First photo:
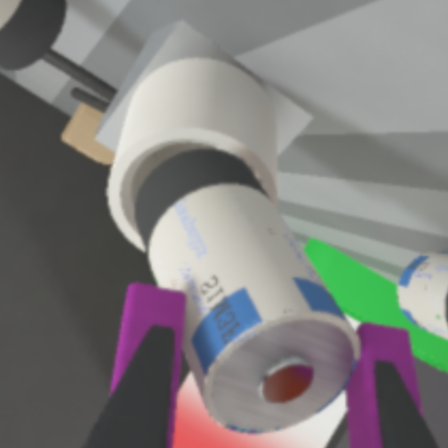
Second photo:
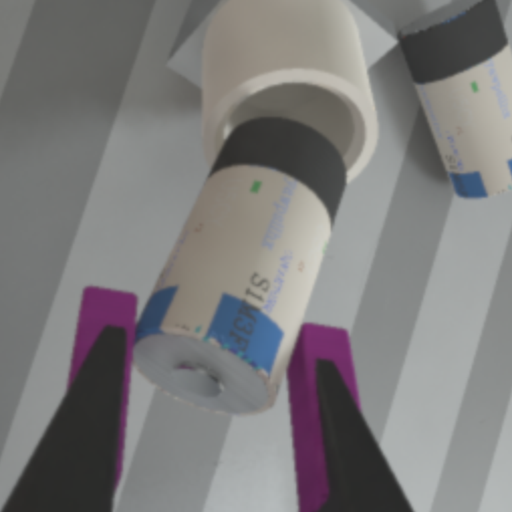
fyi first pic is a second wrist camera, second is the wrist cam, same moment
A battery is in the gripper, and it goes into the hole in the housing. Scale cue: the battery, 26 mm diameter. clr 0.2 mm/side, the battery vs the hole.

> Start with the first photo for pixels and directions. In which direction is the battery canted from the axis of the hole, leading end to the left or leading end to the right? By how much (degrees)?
left, 19 degrees
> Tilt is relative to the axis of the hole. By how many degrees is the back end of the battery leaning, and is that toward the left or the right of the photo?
19°, toward the right.
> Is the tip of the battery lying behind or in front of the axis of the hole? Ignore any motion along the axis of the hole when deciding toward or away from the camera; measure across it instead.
in front
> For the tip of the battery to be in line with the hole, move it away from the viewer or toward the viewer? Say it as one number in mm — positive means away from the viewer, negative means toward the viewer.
3
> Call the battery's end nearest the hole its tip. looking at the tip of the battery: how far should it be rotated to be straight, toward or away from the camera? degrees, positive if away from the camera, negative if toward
-5°
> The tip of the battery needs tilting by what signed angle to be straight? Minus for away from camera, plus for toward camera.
+5°
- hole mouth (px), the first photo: (193, 202)
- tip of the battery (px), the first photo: (197, 205)
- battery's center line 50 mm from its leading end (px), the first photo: (284, 377)
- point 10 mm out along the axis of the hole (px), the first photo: (190, 232)
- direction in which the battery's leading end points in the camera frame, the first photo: [-0.35, -0.62, 0.70]
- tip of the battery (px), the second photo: (283, 167)
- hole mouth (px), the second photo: (289, 143)
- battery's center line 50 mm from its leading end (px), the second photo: (199, 376)
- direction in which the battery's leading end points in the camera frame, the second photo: [0.32, -0.79, 0.53]
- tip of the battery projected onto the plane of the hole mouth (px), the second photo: (282, 152)
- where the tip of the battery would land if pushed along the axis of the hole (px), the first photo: (199, 192)
